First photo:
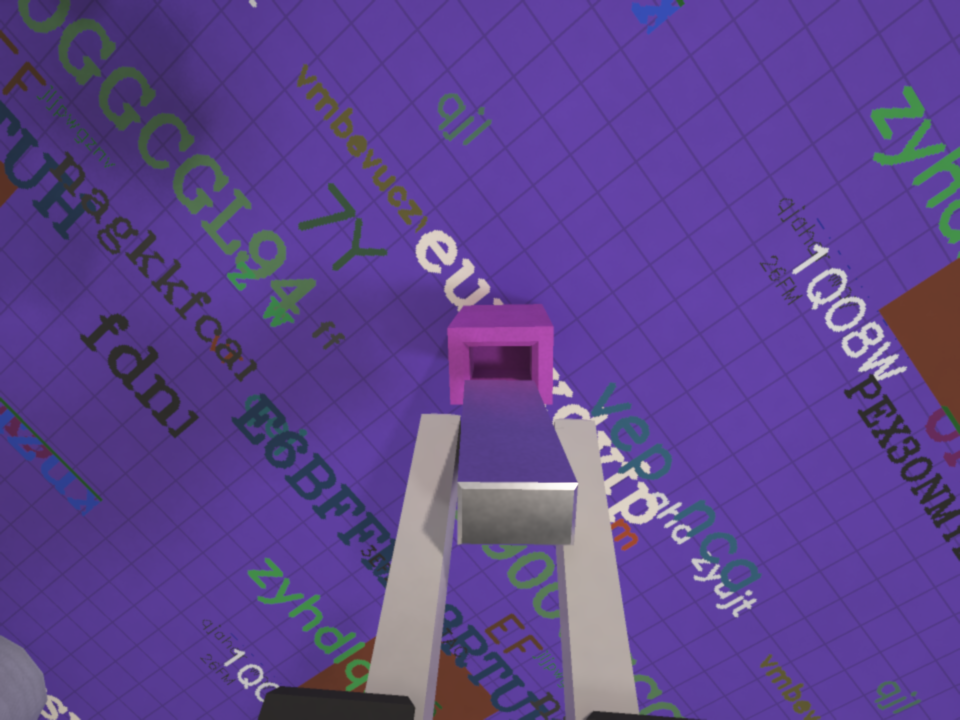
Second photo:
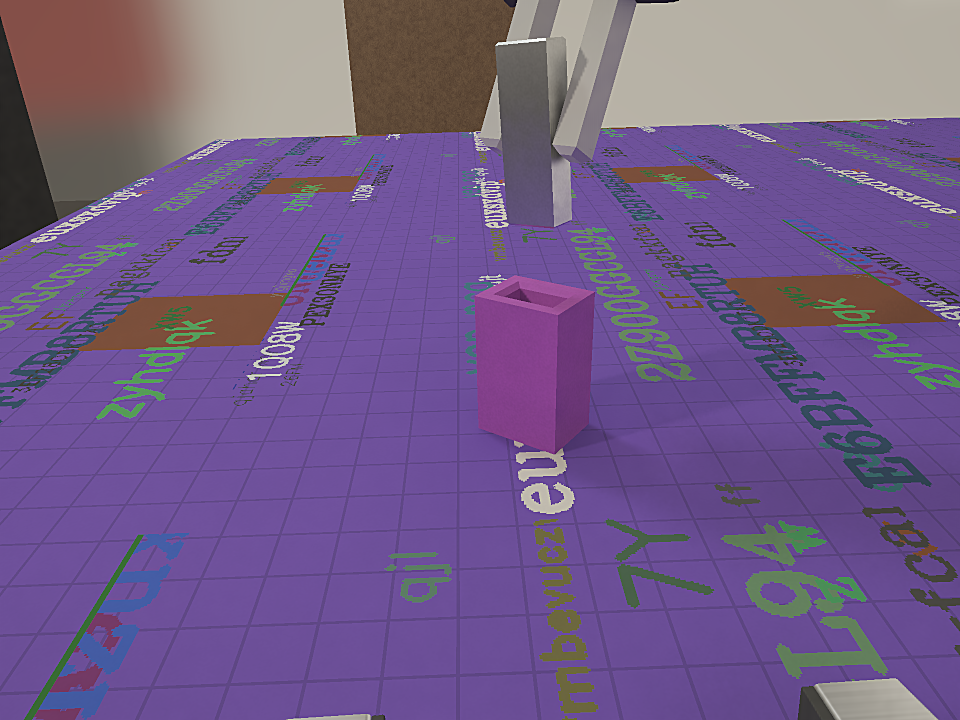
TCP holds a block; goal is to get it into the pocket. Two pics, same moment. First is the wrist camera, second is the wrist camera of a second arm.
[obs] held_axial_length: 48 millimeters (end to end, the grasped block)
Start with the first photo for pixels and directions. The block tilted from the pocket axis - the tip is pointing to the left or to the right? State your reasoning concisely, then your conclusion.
Tip at (498, 398)
30 mm back along its center line: (507, 456)
If it were straight, that would be at (494, 456)
The difference has a component of 13.0 px to the right
At about 5.93 px/mm, that's 13.0 / 5.93 = 2.2 mm
Its rear end leans asin(2.2 / 30) = 4° that way, so its tip points to the left
=> Left
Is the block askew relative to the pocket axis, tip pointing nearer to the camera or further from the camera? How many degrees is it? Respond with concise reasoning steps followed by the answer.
If it were straight, the block would be seen about 19° from end-on
It's seen about 19° from end-on
Its rear end leans 19 - 19 = 0°
=> 0°
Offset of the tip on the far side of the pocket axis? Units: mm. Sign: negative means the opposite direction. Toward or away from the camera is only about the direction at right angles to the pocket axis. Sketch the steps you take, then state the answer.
The first photo: tip at (498, 398), pocket at (500, 366)
The second photo: tip at (539, 223), pocket at (534, 293)
Let g be the gap along the axis, d the offset away from the first photo's camera, and s the offset to the right in the first photo
s ≈ 0.1 mm
In the first photo it looks 7.4 mm out along the axis: 0.26 g + 0.97 d = 7.4
In the second photo it looks 19.9 mm out along the axis: 0.94 g + 0.28 d + 0.21 s = 19.9
Solving: g = 20.5 mm, d = 2.1 mm
=> 2.1
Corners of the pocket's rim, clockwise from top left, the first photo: (468, 347), (532, 347), (532, 385), (469, 385)
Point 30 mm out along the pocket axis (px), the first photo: (497, 403)
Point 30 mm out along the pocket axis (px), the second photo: (535, 191)
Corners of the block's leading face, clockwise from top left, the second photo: (510, 224), (526, 218), (569, 222), (553, 228)
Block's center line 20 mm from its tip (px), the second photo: (535, 151)
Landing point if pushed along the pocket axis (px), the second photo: (538, 291)
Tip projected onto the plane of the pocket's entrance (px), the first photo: (500, 374)
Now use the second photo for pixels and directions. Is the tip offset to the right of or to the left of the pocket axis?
Right
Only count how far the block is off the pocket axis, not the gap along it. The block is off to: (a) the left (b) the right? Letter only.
b
